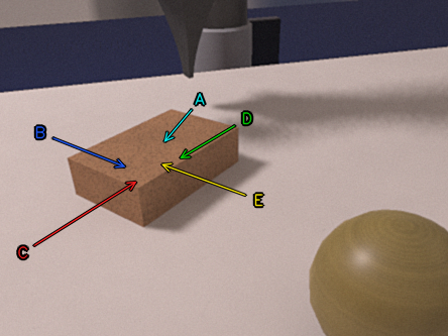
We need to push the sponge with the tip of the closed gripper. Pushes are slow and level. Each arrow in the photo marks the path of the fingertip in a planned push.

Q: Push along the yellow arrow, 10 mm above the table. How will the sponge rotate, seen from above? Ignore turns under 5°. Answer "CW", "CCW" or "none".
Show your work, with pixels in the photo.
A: The push goes from (245, 195) to (162, 164).
In the photo, it goes mostly left.
The center of mass is at (159, 159).
The push's line passes through the center of mass.
Pushing left, through the center of mass, slides it with almost no turn.
Answer: none
